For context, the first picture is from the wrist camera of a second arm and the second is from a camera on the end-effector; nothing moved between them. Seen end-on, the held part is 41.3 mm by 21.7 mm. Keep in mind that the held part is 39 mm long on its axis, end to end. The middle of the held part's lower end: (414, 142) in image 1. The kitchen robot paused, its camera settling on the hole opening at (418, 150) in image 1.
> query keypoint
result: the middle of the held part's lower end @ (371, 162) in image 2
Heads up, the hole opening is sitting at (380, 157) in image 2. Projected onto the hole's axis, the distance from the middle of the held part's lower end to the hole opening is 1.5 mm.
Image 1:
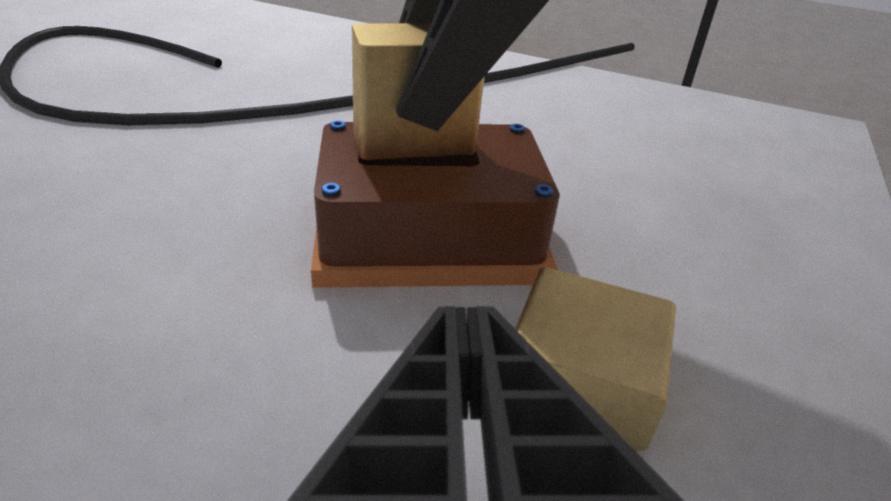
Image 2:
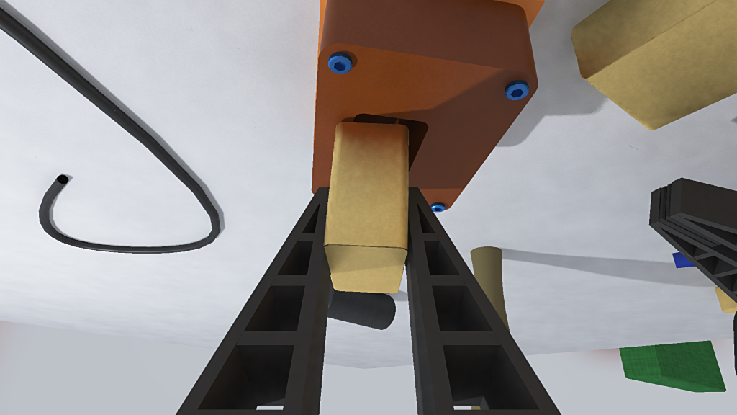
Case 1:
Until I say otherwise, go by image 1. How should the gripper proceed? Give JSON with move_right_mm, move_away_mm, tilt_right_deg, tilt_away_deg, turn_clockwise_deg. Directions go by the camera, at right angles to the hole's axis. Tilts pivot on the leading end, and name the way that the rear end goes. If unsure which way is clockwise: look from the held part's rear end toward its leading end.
{"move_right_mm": 1.5, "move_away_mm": -2.7, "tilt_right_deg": 0, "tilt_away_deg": 0, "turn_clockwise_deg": 9}
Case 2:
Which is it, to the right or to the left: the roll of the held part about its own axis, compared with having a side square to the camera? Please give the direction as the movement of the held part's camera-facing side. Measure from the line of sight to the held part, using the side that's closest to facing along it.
right
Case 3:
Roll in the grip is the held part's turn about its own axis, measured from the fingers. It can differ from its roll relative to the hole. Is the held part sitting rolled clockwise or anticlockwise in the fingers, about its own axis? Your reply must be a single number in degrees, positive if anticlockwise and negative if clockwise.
0
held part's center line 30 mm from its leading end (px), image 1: (418, 60)
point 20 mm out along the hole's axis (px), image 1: (420, 97)
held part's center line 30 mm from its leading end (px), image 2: (367, 244)
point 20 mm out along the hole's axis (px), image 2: (378, 210)
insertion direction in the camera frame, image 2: [0.05, -0.89, 0.45]
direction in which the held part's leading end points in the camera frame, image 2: [0.05, -0.89, 0.46]
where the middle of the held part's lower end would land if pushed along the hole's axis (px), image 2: (372, 158)
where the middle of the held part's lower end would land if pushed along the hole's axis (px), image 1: (414, 146)
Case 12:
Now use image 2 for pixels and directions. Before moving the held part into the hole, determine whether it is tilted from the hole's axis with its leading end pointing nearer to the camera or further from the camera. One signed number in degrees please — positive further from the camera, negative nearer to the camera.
0
